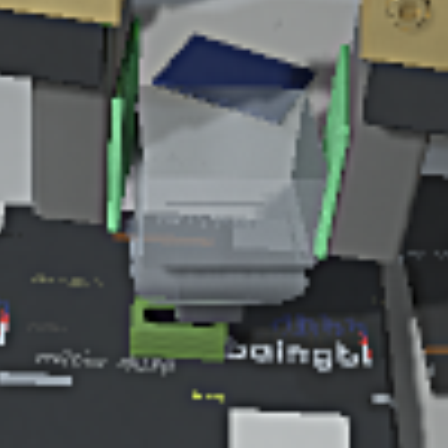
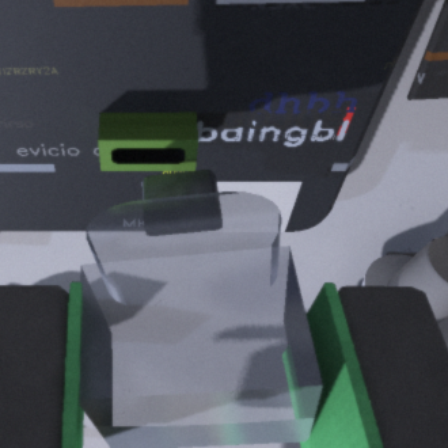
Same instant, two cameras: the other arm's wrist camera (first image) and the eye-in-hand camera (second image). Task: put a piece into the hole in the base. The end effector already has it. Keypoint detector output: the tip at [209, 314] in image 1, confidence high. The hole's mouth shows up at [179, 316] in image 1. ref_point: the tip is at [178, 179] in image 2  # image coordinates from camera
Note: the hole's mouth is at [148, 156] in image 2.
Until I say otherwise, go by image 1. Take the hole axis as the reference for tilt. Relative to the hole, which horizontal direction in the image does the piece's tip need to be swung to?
Right
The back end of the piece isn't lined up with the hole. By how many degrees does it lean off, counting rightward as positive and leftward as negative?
+2°
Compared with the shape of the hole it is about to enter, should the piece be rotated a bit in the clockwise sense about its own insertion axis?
Yes
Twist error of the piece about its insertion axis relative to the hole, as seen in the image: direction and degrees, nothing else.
counterclockwise 8°
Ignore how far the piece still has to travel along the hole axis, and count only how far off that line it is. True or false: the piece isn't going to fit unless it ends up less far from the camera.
False
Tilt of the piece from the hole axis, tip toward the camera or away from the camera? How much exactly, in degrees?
1° toward
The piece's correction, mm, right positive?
-5.2 mm
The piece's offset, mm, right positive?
5.2 mm
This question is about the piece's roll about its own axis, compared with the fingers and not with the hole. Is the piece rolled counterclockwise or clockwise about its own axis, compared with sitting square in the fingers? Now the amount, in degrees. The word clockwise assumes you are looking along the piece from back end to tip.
11° counterclockwise
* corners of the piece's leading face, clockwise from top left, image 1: [174, 307], [241, 306], [244, 322], [176, 323]
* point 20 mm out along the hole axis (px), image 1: [183, 227]
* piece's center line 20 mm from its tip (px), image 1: [219, 223]
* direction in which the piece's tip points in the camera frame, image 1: [-0.12, 0.66, 0.74]
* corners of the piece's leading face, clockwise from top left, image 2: [142, 176], [213, 168], [214, 183], [146, 190]
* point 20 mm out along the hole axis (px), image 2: [149, 263]
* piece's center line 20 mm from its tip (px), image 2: [189, 290]
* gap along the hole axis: 3.1 mm
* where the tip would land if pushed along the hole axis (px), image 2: [178, 164]
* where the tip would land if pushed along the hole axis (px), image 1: [208, 327]
